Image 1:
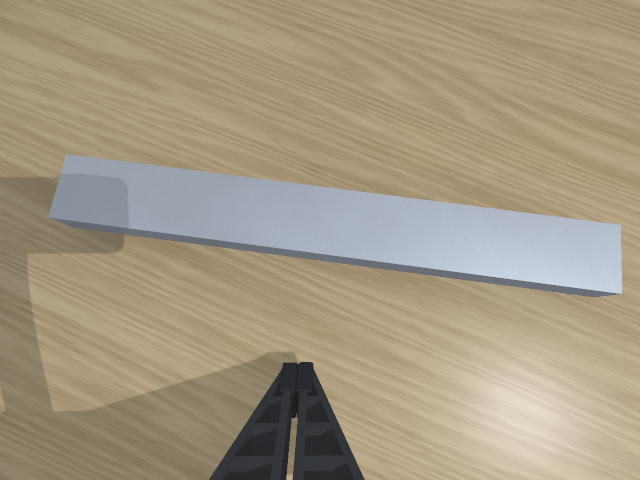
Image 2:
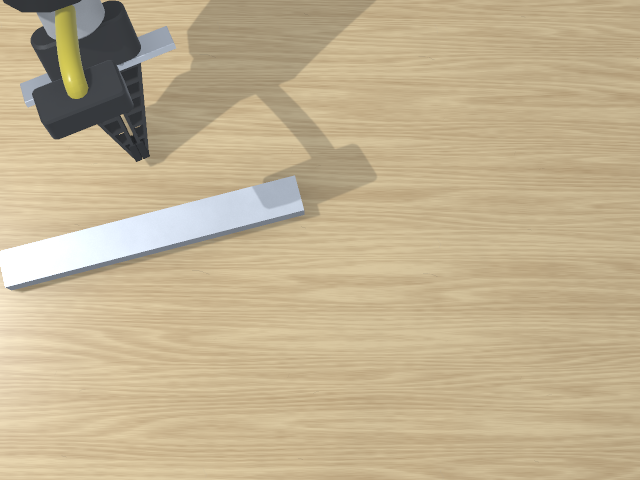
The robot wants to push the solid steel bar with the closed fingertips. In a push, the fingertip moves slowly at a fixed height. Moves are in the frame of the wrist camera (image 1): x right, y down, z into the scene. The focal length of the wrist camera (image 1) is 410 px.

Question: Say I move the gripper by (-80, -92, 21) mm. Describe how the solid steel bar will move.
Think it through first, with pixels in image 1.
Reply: The push goes from (298, 374) to (129, 163).
In image 1, it goes mostly up.
The center of mass is at (332, 226).
The push's line passes left of the center of mass.
Pushing up, left of the center of mass, turns it clockwise.
Answer: It slides, and turns clockwise by about 15° (seen from above).

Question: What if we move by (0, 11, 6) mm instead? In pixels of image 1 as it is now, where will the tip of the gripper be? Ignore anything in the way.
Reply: (299, 396)
